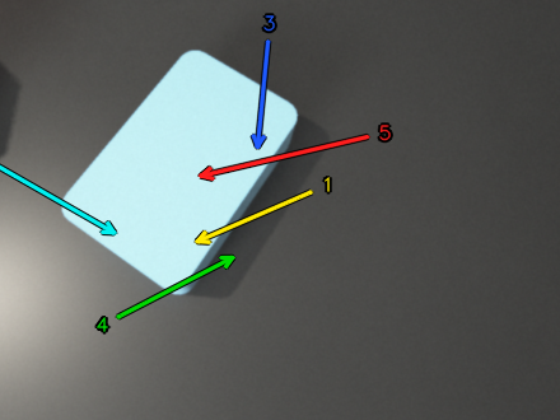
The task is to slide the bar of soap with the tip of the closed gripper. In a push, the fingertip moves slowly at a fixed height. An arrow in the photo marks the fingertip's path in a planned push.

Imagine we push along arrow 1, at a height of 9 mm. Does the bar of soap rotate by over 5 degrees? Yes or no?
Yes
